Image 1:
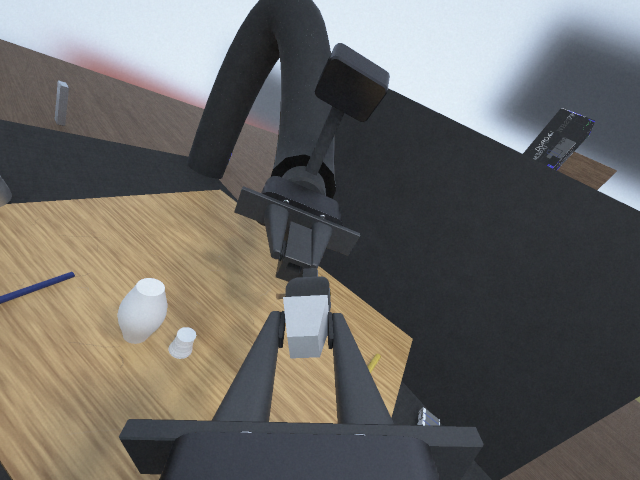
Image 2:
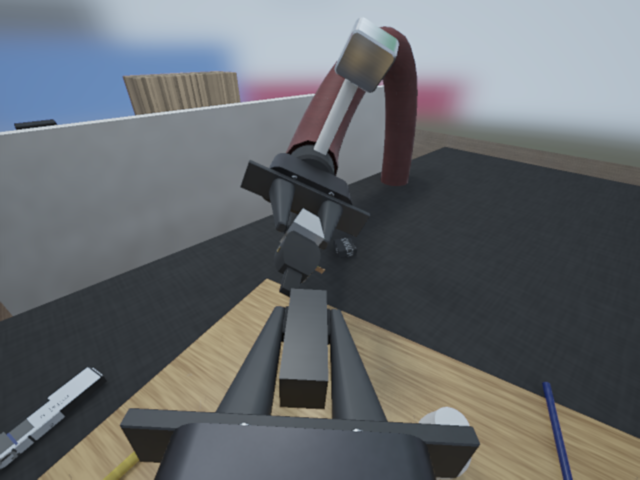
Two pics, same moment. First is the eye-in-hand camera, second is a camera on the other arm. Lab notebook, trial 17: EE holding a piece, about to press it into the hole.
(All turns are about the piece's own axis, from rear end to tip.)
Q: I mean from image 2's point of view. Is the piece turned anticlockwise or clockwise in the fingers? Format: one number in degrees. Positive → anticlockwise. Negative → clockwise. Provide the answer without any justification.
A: -7
